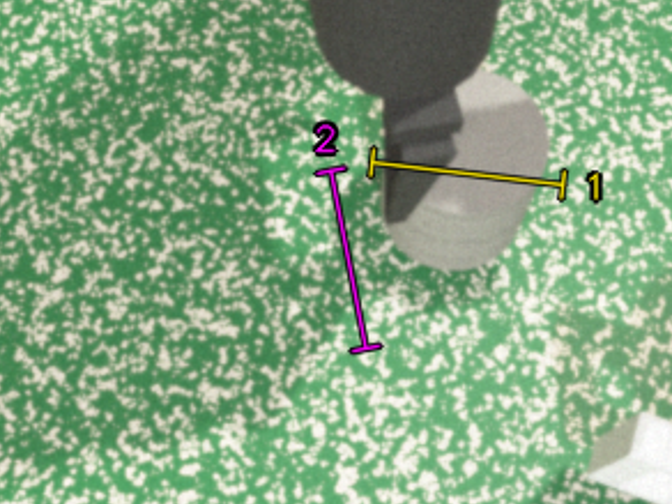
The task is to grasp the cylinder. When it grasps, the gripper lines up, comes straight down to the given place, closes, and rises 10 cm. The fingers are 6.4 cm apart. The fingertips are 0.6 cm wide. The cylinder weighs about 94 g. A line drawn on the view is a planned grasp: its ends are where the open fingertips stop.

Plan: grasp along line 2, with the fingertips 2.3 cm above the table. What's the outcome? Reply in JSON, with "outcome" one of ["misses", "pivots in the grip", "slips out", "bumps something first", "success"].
{"outcome": "misses"}
